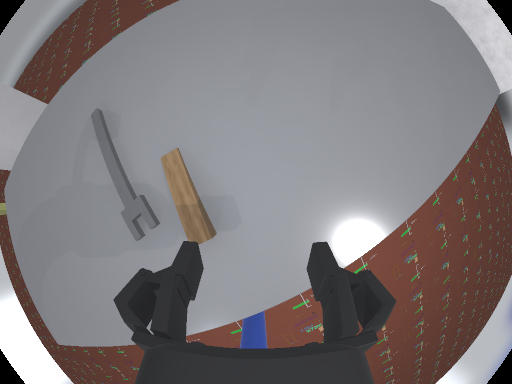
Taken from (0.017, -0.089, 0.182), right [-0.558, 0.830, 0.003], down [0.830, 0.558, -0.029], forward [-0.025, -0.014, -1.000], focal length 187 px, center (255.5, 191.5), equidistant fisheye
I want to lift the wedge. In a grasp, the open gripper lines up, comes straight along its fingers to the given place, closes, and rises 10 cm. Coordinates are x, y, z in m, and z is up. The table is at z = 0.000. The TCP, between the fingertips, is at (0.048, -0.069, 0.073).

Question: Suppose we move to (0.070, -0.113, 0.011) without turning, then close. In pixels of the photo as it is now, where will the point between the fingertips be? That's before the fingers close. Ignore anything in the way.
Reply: (203, 230)

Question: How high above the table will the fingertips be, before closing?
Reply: 0.011 m

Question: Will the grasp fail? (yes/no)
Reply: no
